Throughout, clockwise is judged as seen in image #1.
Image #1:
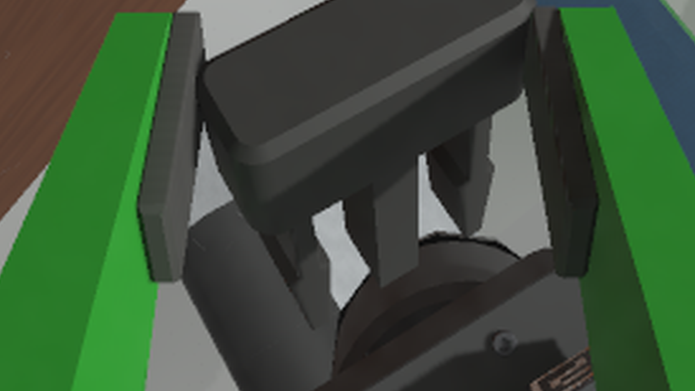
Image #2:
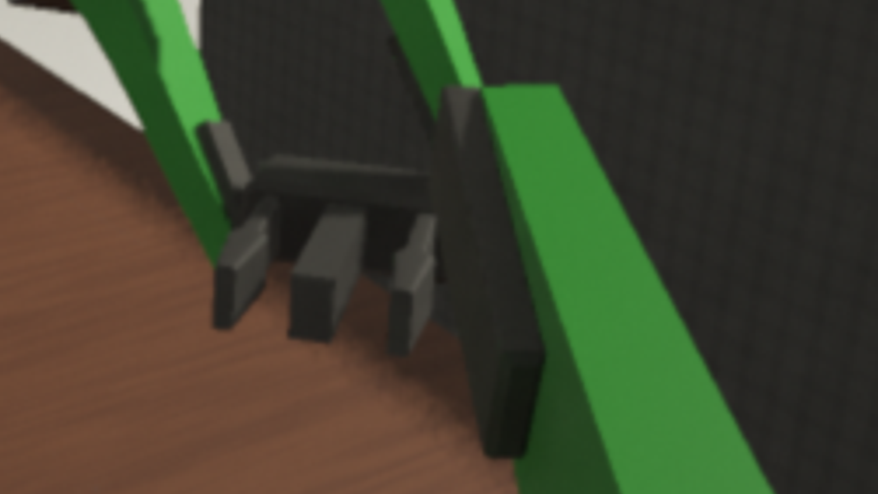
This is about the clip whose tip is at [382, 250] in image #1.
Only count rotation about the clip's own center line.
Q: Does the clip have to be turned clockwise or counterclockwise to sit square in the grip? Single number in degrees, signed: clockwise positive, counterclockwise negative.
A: 30

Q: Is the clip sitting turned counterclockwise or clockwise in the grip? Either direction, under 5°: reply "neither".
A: counterclockwise

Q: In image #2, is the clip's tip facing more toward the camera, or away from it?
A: toward
